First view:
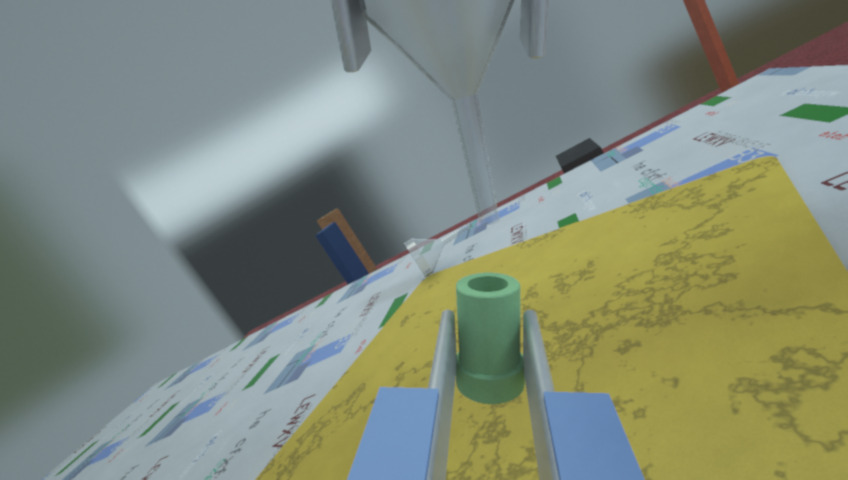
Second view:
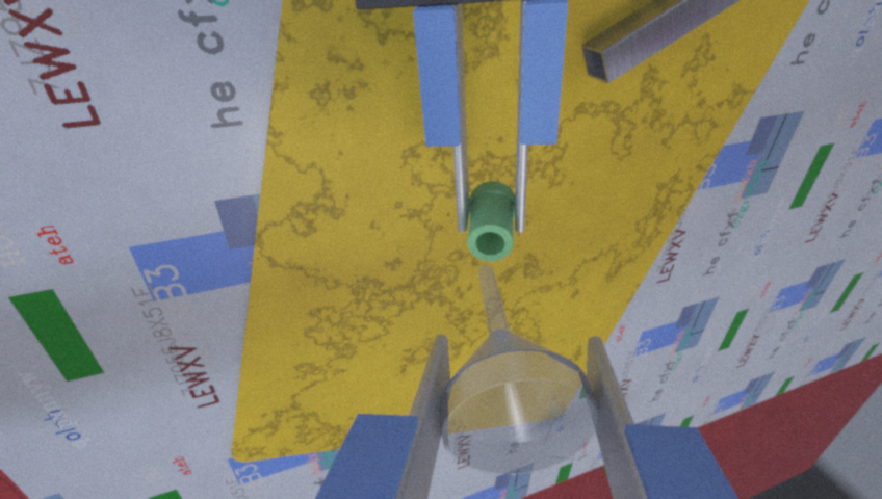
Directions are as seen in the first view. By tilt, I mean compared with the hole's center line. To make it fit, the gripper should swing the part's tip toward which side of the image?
Left
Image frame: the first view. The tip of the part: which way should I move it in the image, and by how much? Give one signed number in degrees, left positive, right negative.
9.8°
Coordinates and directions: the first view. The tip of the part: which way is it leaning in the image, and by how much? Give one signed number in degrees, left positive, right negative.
-9.8°
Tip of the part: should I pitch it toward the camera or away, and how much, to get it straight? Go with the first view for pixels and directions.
Toward, 2.1°
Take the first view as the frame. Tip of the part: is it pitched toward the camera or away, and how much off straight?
Away, 2.1°
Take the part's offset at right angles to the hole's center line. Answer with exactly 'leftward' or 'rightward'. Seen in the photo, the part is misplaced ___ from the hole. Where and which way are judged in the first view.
rightward
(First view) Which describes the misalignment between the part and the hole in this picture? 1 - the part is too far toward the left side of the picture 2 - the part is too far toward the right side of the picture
2
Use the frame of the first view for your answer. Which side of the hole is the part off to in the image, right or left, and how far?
Right, 1.1 mm
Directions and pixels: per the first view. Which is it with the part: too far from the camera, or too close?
Too close to the camera, 1.6 mm.
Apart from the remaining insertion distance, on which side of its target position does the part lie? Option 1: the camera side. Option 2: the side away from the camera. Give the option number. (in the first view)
1
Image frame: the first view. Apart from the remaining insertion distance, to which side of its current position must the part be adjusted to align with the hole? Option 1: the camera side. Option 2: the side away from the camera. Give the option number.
2
